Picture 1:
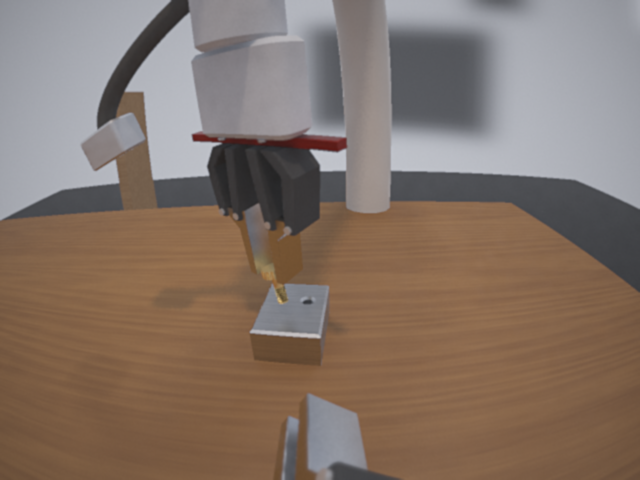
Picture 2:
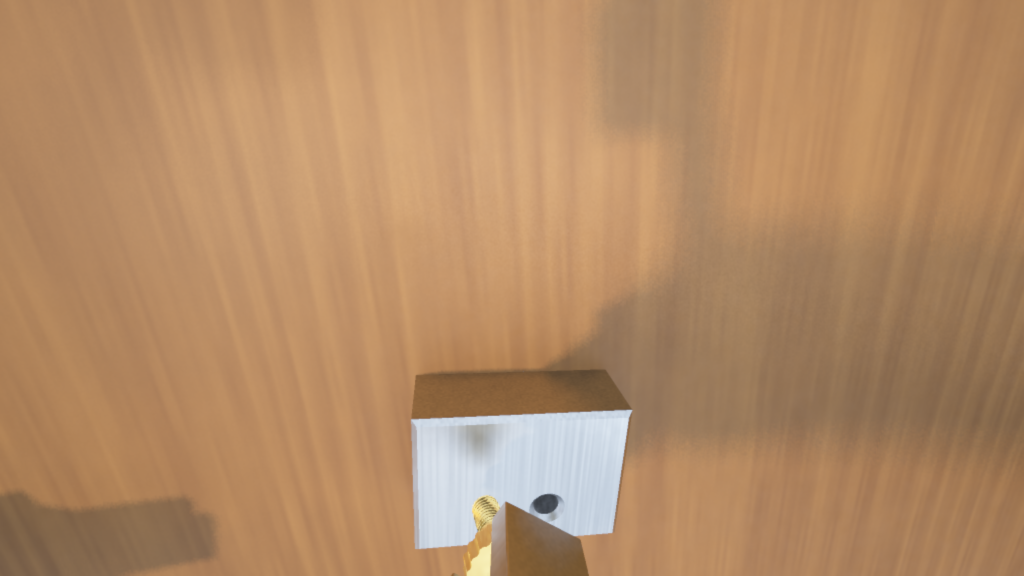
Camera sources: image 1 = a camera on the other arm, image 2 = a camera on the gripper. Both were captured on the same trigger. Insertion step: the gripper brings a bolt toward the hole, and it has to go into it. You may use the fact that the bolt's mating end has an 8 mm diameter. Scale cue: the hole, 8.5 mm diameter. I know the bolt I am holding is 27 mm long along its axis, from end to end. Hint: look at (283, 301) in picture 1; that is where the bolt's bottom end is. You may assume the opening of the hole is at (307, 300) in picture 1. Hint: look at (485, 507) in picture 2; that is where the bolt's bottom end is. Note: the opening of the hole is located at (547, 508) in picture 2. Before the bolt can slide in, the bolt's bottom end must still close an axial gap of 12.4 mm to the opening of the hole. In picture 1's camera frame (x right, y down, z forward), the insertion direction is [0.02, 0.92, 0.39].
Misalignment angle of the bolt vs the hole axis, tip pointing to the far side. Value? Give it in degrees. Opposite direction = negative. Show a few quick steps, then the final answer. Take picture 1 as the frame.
Tip at (283, 301)
10 mm back along its center line: (279, 289)
If it were straight, that would be at (282, 289)
The difference has a component of 1.0 px to the far side
At about 0.73 px/mm, that's 1.0 / 0.73 = 1.4 mm
Its back end leans asin(1.4 / 10) = 8° that way, so its tip points to the near side
Answer: -8

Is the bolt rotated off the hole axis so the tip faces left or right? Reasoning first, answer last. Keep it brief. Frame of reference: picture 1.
Tip at (283, 301)
10 mm back along its center line: (279, 289)
If it were straight, that would be at (282, 289)
The difference has a component of 2.5 px left
At about 1.41 px/mm, that's 2.5 / 1.41 = 1.8 mm
Its back end leans asin(1.8 / 10) = 10° that way, so its tip points right
Answer: Right

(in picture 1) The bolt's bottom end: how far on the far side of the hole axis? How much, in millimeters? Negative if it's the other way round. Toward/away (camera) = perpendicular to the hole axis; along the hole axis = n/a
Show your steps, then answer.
Picture 1: tip at (283, 301), hole at (307, 300)
Picture 2: tip at (485, 507), hole at (547, 508)
Let g be the gap along the axis, d the offset away from picture 1's camera, and s the offset to the right in picture 1
s ≈ -18.4 mm
In picture 1 it looks -0.2 mm out along the axis: 0.84 g + 0.54 d + 0.02 s = -0.2
In picture 2 it looks -17.3 mm across the axis (right is positive): 1.0 d - 0.08 s = -17.3
Solving: g = 12.3 mm, d = -18.8 mm
Answer: -18.8

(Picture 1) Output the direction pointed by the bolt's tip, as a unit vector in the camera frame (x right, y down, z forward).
[0.21, 0.94, 0.26]

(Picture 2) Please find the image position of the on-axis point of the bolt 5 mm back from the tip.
(488, 517)

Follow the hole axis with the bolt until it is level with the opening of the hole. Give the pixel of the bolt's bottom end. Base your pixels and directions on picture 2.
(481, 477)

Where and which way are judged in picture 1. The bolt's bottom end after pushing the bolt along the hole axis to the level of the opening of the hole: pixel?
(284, 315)

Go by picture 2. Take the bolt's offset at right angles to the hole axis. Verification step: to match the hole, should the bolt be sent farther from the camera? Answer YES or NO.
YES
